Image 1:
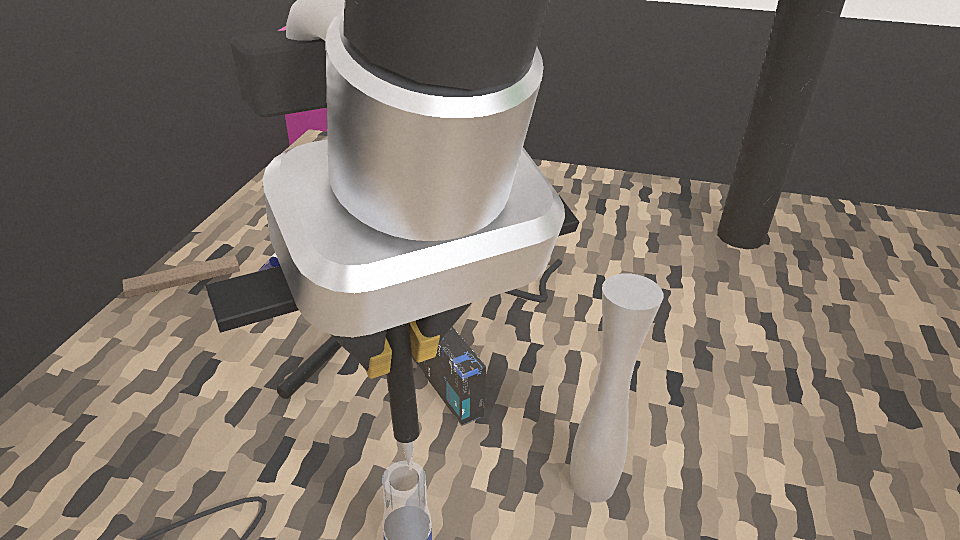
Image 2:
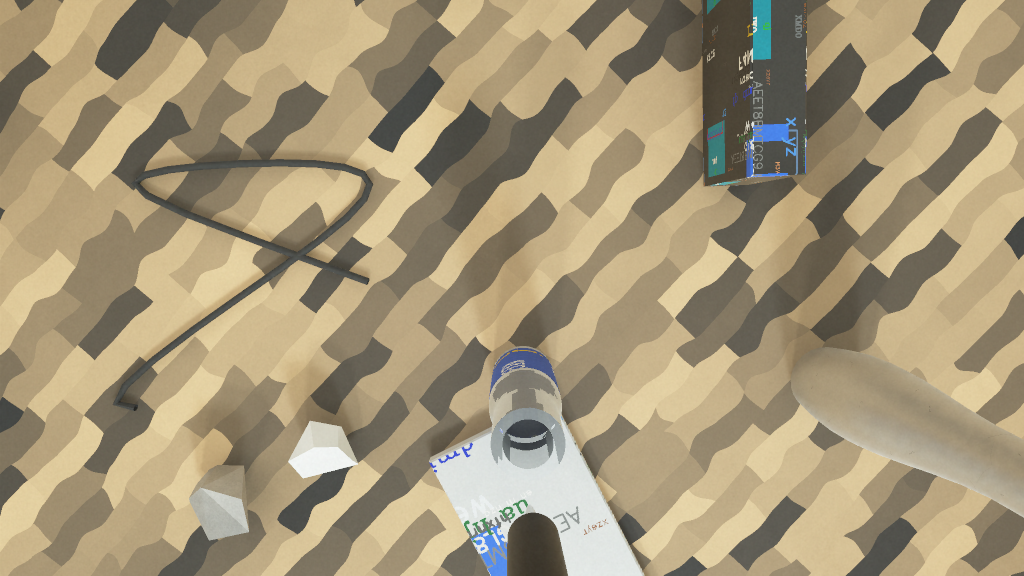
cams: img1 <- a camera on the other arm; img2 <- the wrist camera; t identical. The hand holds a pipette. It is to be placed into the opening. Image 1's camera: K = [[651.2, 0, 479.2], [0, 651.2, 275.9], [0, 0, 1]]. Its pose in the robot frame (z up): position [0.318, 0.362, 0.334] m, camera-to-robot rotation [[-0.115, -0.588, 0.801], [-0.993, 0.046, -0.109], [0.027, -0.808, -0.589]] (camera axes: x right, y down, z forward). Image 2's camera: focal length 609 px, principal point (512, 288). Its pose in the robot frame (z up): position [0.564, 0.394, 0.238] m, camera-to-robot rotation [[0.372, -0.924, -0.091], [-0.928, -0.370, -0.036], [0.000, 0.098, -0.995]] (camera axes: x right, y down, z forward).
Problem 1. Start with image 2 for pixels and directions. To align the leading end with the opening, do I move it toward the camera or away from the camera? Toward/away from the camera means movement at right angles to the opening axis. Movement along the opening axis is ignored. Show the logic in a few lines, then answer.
Image 2: leading end at (529, 506), opening at (528, 444)
Image 1: leading end at (410, 469), opening at (404, 478)
Let g be the gap along the axis, d the offset away from image 2's camera, and s the offset to the right in image 2
s ≈ -0.7 mm
In image 2 it looks 14.8 mm out along the axis: 0.34 g + 0.94 d + 0.01 s = 14.8
In image 1 it looks 3.7 mm out along the axis: 0.6 g - 0.73 d + 0.32 s = 3.7
Solving: g = 17.8 mm, d = 9.3 mm
Answer: Toward
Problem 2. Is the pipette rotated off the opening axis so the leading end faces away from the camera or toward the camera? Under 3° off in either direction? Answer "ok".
Away
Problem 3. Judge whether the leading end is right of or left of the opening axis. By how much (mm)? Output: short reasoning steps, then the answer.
Leading end at (529, 506), opening at (528, 444)
Gap along the axis ≈ 17.8 mm
Pushed straight in, it lands at (527, 477)
Its miss has a component of 2.5 px left
Scale that way ≈ 3.66 px/mm
Offset = 2.5 / 3.66 = 0.7 mm
Answer: Left, 0.7 mm
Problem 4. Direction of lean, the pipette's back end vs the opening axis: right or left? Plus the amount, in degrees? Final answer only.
Right, 1°
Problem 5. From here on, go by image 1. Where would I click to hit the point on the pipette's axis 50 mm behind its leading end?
(400, 379)
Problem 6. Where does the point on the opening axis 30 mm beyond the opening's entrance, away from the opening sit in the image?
(401, 435)
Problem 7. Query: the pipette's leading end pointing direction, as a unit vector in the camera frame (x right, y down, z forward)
[0.03, 0.87, 0.49]
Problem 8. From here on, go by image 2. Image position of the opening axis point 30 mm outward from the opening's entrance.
(531, 491)
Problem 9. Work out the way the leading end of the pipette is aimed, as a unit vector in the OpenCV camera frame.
[-0.01, 0.03, 1.00]
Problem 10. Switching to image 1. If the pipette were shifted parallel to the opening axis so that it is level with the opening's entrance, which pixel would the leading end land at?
(412, 493)
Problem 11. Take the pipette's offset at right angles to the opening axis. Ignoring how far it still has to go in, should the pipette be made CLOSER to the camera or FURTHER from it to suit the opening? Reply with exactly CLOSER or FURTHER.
FURTHER
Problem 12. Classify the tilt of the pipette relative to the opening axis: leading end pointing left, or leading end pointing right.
Right
